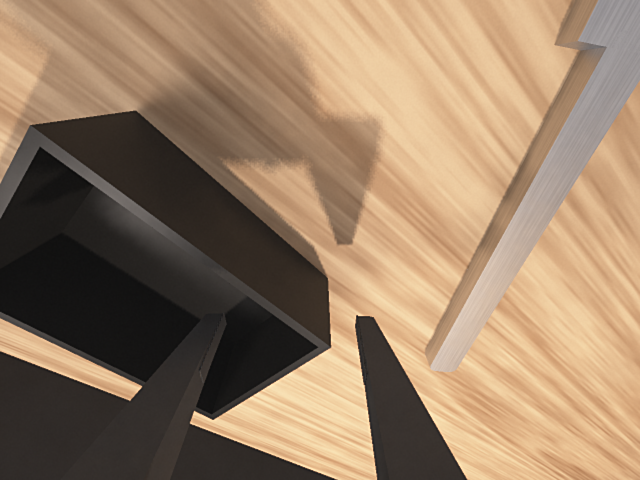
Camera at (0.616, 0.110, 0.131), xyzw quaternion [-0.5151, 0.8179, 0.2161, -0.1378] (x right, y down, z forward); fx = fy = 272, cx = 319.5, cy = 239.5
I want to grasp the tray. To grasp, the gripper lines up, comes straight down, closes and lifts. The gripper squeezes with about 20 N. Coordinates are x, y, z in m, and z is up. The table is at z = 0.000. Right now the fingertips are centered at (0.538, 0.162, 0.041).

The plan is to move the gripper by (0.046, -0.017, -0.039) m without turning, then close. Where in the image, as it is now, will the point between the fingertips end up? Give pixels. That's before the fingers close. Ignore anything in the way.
(283, 186)

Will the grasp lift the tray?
No
